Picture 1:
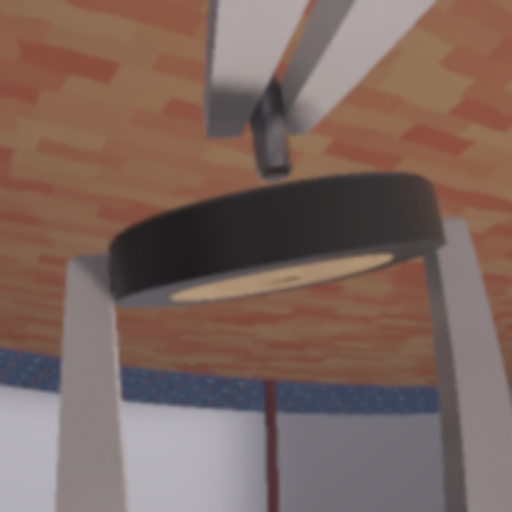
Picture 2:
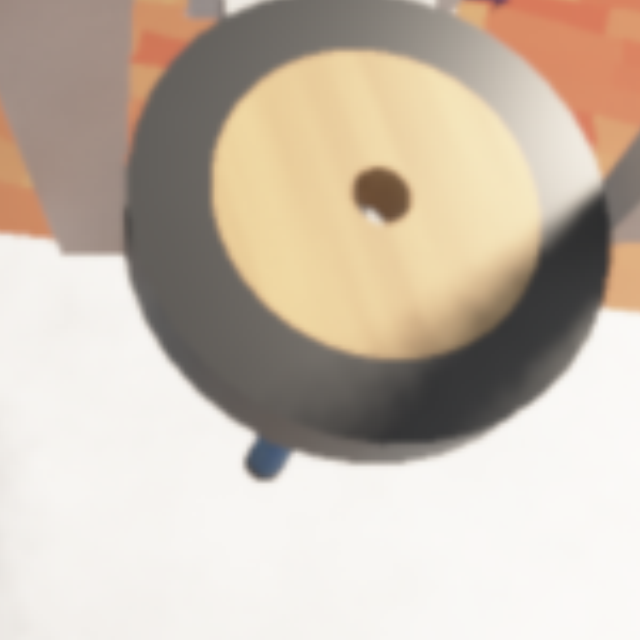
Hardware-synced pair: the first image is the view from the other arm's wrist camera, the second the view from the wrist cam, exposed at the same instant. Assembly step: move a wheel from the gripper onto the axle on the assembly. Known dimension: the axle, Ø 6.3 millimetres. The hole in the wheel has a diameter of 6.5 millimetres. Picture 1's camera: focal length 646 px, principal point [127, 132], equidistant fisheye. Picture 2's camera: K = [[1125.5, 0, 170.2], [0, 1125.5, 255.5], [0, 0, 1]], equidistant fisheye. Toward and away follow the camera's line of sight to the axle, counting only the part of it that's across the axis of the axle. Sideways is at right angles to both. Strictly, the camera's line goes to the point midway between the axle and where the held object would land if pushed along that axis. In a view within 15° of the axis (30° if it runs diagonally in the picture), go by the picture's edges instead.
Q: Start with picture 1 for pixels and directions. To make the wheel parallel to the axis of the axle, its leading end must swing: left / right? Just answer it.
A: right
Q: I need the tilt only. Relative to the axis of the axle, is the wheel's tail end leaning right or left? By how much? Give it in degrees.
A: 2.9 degrees right
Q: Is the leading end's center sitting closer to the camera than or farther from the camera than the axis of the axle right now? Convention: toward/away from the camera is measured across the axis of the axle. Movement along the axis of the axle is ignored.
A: closer
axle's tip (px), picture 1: [276, 178]
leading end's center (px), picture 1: [271, 221]
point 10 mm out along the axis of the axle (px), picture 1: [284, 237]
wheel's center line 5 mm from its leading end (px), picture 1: [277, 252]
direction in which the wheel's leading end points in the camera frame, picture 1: [-0.12, -0.93, 0.34]
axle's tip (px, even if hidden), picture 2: [367, 284]
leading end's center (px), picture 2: [358, 233]
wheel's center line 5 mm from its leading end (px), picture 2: [370, 213]
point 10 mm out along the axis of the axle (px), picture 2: [386, 250]
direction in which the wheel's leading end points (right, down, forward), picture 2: [-0.10, 0.39, 0.91]
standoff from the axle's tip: 7.7 mm
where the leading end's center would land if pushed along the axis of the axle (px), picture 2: [345, 261]
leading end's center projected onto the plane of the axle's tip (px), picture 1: [265, 174]
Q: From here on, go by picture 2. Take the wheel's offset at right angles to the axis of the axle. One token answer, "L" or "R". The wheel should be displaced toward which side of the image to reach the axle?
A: R
